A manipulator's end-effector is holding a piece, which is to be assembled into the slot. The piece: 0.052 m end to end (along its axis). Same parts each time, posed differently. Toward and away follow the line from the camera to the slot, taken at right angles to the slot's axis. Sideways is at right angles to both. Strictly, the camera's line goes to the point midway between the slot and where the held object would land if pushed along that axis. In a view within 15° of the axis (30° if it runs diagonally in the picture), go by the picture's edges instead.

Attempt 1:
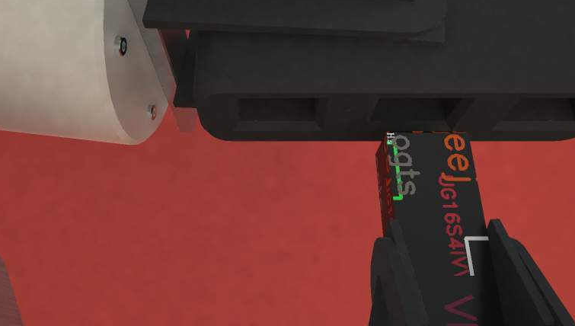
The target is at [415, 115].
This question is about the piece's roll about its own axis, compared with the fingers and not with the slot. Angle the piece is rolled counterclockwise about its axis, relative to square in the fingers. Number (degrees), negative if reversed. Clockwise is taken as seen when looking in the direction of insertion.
0
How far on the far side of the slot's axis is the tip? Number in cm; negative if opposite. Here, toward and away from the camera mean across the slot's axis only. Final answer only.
0.0
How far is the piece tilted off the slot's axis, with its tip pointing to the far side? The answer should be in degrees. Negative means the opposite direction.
0
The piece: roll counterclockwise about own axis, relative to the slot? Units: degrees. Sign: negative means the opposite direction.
0
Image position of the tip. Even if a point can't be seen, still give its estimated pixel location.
[419, 140]
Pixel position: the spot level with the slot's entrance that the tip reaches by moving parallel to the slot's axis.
[415, 115]

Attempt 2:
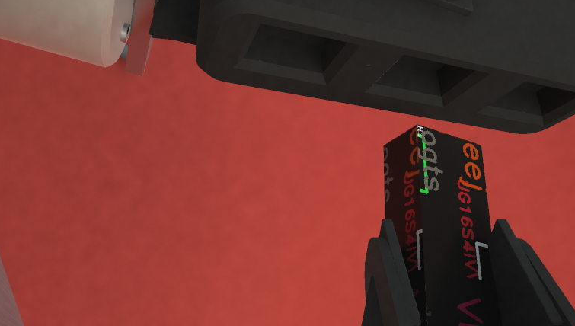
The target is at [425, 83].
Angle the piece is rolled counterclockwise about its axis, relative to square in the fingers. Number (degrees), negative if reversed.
-24
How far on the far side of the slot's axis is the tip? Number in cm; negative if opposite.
0.7
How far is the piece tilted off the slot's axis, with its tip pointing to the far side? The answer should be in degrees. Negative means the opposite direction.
3
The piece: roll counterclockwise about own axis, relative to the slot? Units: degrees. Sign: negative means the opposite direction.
-5
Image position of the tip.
[431, 142]
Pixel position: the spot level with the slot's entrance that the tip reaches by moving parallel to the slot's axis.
[424, 96]

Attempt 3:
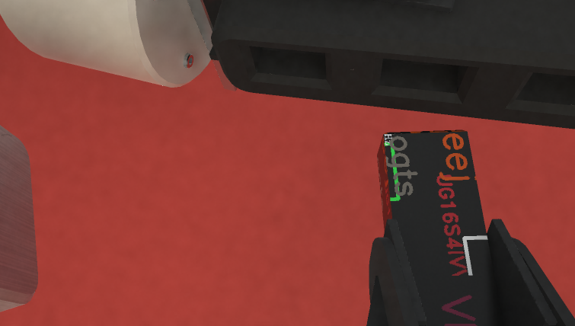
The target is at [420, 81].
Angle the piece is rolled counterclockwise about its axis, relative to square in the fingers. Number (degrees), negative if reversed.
5
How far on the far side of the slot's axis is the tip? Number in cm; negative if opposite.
0.3
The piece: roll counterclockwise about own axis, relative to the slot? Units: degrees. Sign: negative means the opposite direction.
-3
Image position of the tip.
[419, 140]
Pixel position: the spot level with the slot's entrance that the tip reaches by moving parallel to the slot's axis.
[424, 87]

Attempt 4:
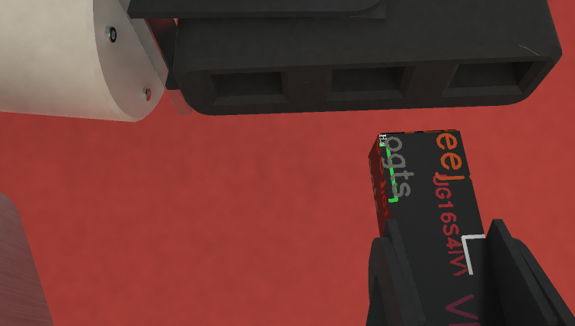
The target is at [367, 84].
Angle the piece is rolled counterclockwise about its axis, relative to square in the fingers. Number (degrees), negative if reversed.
0
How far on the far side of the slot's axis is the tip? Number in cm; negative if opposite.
-1.0
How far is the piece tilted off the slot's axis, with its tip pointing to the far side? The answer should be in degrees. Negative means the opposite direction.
-1
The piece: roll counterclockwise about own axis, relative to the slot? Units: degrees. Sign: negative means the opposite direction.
-4
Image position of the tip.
[411, 141]
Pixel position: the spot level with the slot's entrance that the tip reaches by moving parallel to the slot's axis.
[400, 62]

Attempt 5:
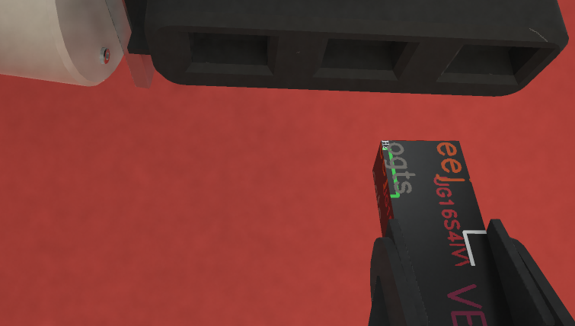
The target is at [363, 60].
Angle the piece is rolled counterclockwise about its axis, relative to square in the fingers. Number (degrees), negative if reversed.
0
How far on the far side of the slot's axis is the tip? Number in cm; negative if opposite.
1.2
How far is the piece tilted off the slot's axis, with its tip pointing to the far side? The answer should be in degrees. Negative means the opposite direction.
13
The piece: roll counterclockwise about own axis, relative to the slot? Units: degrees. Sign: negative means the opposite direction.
4
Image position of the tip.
[413, 153]
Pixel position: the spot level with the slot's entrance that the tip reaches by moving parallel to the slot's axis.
[403, 79]

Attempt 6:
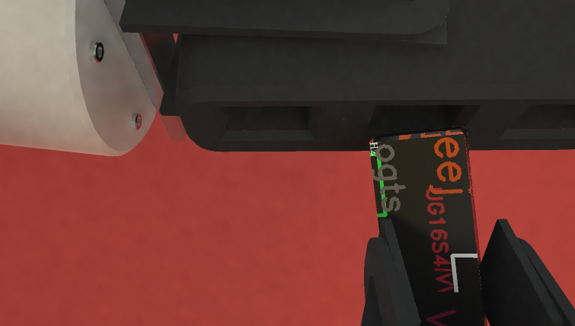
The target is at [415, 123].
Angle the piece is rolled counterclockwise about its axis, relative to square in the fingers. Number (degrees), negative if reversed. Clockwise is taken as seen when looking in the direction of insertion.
24
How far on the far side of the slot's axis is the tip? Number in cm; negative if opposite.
-0.6
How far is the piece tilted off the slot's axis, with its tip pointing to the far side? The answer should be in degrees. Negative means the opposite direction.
-29
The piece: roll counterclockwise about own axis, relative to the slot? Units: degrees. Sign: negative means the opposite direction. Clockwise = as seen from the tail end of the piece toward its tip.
25
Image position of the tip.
[418, 131]
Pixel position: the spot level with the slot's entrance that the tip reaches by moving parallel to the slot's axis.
[415, 112]

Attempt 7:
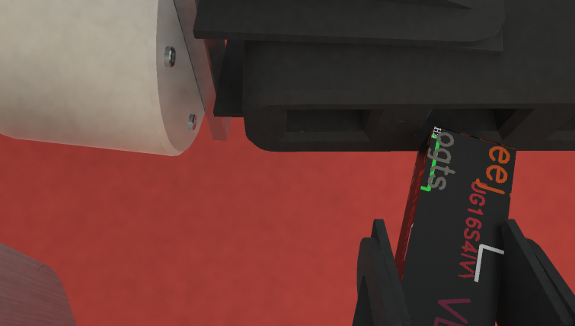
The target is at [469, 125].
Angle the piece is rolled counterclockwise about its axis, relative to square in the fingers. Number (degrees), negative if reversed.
0
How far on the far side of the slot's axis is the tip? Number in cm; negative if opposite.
0.1
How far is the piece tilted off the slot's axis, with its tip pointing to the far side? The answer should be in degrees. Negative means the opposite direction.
8
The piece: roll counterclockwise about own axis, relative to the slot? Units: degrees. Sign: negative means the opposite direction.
-1
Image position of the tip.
[465, 146]
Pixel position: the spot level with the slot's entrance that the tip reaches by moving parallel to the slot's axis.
[461, 129]

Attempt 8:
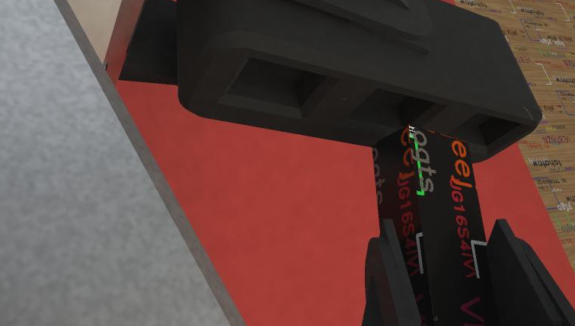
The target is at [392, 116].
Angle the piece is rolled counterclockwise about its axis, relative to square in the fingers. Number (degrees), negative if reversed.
-28
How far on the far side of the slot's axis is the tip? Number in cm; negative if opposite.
-0.4
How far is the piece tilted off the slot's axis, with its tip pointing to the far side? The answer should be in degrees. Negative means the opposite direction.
-3
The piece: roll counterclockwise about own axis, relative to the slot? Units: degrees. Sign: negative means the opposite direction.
-1
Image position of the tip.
[419, 140]
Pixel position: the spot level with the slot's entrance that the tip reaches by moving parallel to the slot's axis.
[407, 103]
